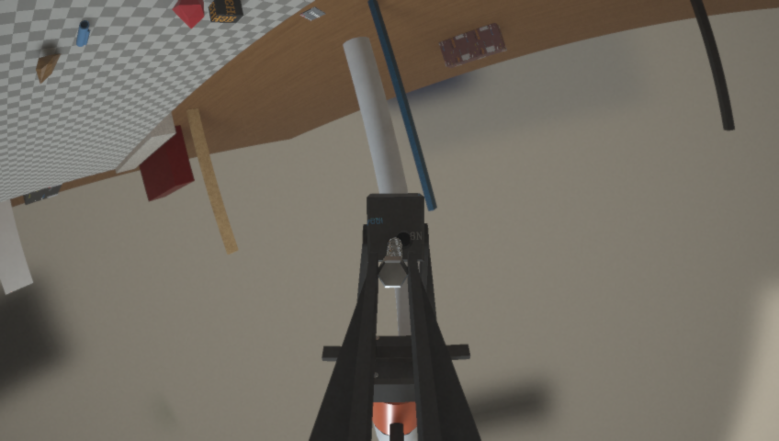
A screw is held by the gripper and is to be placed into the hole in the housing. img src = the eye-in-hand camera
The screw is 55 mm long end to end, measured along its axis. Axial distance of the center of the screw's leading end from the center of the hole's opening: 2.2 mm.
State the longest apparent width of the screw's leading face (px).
13 px
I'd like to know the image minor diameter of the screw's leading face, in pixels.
13 px
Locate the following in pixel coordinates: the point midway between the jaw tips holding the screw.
(392, 262)
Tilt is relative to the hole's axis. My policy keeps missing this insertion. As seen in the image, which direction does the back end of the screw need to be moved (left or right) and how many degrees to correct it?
Right, 2 degrees
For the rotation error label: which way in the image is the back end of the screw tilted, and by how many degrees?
Left, 2°
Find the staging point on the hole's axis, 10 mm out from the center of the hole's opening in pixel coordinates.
(404, 243)
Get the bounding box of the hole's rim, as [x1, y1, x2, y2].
[396, 232, 410, 247]
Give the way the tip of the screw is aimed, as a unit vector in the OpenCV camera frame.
[0.03, -0.19, 0.98]
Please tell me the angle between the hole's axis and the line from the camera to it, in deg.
11°
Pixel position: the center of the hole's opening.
(403, 239)
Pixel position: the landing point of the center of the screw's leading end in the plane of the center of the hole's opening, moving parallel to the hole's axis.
(394, 243)
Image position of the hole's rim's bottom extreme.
(403, 247)
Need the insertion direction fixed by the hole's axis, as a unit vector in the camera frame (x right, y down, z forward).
[0.01, -0.13, 0.99]
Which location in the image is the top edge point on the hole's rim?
(403, 232)
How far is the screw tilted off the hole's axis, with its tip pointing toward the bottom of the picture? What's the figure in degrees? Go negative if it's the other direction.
-3
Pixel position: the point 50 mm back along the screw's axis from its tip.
(392, 271)
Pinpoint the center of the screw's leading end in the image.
(395, 243)
